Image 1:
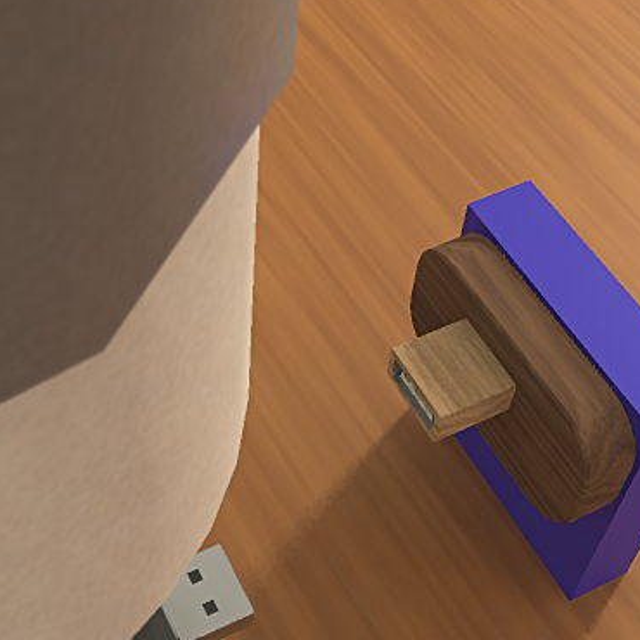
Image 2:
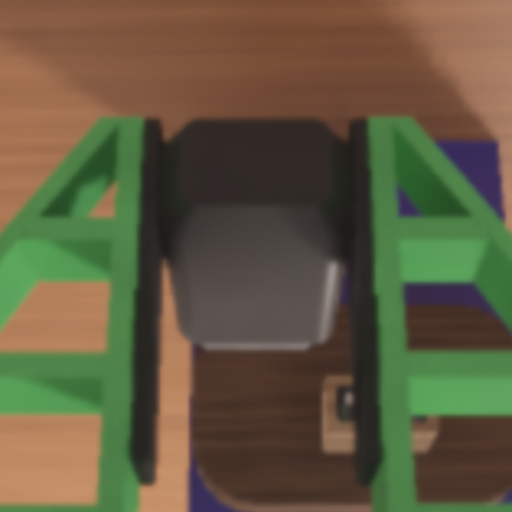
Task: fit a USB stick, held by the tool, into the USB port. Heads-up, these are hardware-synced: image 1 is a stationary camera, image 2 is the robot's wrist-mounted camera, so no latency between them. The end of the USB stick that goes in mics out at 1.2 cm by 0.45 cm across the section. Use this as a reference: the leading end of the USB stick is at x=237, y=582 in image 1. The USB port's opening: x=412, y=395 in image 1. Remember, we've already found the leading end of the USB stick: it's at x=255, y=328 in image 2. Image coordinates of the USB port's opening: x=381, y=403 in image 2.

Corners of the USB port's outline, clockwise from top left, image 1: x=394, y=358, x=435, y=416, x=430, y=432, x=391, y=374
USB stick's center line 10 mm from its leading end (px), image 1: x=176, y=610
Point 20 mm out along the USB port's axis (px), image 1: x=306, y=440
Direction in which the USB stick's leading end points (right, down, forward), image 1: [0.91, -0.33, 0.26]
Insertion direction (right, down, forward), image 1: [0.91, -0.33, 0.26]
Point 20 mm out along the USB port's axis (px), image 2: x=392, y=369
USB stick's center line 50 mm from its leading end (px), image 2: x=255, y=170
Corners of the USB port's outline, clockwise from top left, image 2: x=335, y=385, x=425, y=385, x=428, y=422, x=336, y=422
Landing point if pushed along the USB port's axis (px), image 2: x=258, y=405
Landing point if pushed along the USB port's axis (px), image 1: x=470, y=477
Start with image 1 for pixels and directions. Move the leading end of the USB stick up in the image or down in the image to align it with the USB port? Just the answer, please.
Up
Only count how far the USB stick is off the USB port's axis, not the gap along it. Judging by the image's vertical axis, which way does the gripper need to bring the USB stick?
Up
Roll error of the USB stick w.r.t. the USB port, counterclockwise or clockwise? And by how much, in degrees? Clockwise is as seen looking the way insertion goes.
0°
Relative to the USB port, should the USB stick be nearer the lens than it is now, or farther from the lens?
Farther
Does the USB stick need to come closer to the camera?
No.
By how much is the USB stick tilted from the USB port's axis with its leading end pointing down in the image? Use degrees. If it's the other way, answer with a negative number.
0
